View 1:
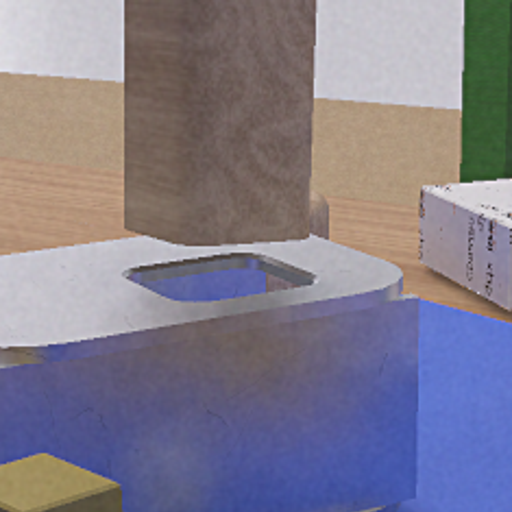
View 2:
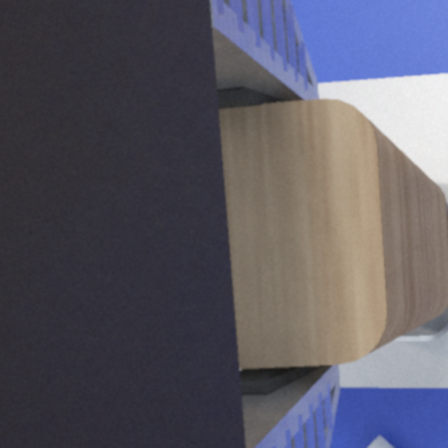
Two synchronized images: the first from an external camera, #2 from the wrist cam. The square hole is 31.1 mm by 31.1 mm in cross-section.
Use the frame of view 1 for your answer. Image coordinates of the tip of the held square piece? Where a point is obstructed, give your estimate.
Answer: (215, 232)
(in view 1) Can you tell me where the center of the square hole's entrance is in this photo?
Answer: (219, 276)
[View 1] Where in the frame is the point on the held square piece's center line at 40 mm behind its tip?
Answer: (219, 23)
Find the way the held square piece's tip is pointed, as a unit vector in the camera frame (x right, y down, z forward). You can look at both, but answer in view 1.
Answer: [-0.03, 0.95, 0.31]
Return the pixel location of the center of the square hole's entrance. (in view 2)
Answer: (382, 267)
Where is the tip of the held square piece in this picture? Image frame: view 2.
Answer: (379, 251)
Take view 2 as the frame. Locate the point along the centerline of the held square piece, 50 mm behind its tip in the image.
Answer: (329, 246)
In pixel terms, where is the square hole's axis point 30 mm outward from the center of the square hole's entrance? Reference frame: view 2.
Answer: (346, 274)
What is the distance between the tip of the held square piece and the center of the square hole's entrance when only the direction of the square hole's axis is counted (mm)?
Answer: 8 mm
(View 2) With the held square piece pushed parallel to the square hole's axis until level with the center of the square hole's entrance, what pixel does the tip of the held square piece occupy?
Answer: (387, 250)
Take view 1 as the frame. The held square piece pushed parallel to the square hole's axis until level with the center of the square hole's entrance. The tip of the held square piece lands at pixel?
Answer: (216, 271)
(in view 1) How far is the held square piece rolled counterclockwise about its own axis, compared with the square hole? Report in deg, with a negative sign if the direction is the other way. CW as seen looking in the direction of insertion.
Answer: 2
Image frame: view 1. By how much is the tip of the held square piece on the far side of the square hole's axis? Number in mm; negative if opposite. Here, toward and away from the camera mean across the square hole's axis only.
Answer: 4
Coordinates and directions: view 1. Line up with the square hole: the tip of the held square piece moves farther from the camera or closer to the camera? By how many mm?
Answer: closer, 4 mm
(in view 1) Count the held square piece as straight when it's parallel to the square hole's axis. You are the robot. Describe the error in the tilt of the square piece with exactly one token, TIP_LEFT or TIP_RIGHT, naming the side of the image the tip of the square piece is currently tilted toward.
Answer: TIP_LEFT
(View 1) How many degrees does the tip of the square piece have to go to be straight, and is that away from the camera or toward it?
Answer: 4°, away from the camera
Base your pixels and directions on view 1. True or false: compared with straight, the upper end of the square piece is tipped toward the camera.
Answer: False
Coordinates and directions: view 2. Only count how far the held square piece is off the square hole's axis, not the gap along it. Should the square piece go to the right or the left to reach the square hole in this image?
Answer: The left
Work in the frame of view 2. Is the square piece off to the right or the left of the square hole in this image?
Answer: The right
